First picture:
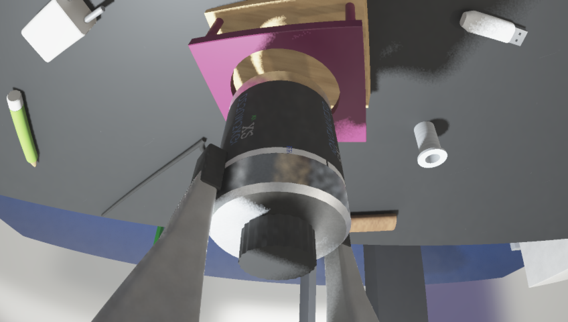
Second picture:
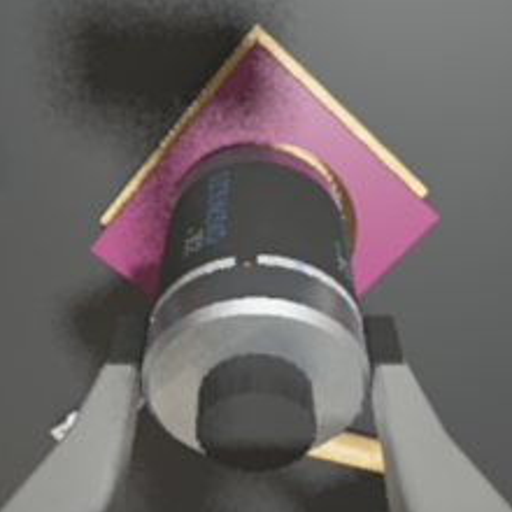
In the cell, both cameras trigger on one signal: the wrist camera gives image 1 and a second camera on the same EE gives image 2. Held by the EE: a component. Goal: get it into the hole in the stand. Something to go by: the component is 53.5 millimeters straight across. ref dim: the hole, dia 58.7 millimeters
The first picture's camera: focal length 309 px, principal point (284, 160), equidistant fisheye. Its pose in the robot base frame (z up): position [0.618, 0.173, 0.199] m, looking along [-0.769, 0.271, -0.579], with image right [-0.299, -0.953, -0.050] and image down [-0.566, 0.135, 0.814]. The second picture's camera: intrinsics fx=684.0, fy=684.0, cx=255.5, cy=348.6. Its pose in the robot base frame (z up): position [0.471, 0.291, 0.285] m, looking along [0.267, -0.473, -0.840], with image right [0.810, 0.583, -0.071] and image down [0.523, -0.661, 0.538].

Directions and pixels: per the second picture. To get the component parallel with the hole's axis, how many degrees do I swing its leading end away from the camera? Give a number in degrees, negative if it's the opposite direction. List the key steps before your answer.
Leading end at (255, 223)
50 mm back along its center line: (255, 327)
If it were straight, that would be at (255, 285)
The difference has a component of 44.7 px away from the camera
At about 3.61 px/mm, that's 44.7 / 3.61 = 12.4 mm
Its back end leans asin(12.4 / 50) = 14° that way, so its leading end points toward the camera
=> 14
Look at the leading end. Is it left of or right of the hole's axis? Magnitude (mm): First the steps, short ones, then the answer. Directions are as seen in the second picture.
Leading end at (255, 223), hole at (267, 235)
Gap along the axis ≈ 7.7 mm
Pushed straight in, it lands at (256, 215)
Its miss has a component of 10.9 px left
Scale that way ≈ 3.09 px/mm
Offset = 10.9 / 3.09 = 3.5 mm
=> left, 3.5 mm
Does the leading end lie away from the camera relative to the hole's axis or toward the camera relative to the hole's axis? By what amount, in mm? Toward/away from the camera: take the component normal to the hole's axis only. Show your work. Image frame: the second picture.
The second picture: leading end at (255, 223), hole at (267, 235)
The first picture: leading end at (280, 113), hole at (284, 94)
Let g be the gap along the axis, d the offset away from the second picture's camera, and s the offset to the right in the second picture
s ≈ -3.5 mm
In the second picture it looks -3.8 mm out along the axis: 0.32 g + 0.95 d + 0.02 s = -3.8
In the first picture it looks 10.7 mm out along the axis: 0.7 g - 0.64 d - 0.31 s = 10.7
Solving: g = 7.8 mm, d = -6.5 mm
=> toward, 6.5 mm
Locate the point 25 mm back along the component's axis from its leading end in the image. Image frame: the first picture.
(279, 145)
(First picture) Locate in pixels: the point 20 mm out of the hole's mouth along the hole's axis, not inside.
(277, 122)
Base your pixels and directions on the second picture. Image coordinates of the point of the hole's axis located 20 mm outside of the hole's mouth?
(268, 256)
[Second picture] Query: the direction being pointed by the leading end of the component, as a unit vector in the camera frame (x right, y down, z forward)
[0.00, -0.67, 0.74]
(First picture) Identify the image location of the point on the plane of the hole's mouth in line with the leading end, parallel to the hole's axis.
(282, 103)
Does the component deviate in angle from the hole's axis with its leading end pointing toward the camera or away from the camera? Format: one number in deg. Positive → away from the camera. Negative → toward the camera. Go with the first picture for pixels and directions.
13
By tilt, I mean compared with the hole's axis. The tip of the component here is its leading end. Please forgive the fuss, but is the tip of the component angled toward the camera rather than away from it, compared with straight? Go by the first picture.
No
